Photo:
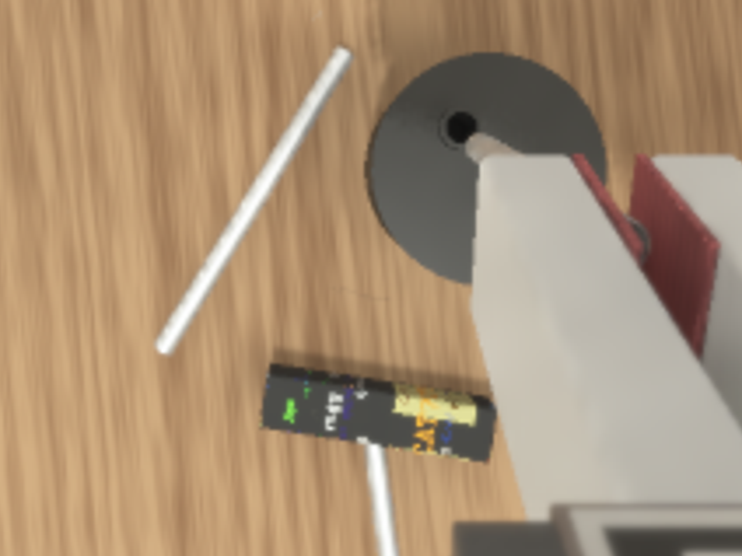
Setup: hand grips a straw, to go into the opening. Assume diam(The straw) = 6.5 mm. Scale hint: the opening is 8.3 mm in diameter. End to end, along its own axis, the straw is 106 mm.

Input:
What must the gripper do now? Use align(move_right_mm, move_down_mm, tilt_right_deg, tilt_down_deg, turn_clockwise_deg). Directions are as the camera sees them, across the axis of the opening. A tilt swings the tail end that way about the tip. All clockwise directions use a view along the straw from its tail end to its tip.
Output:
align(0.1, -6.0, 0, -8, 0)
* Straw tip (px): [480, 147]
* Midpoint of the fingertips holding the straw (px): [599, 236]
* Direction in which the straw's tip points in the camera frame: [0.00, -0.10, 0.99]
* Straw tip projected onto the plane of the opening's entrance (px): [461, 150]
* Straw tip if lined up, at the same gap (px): [480, 120]
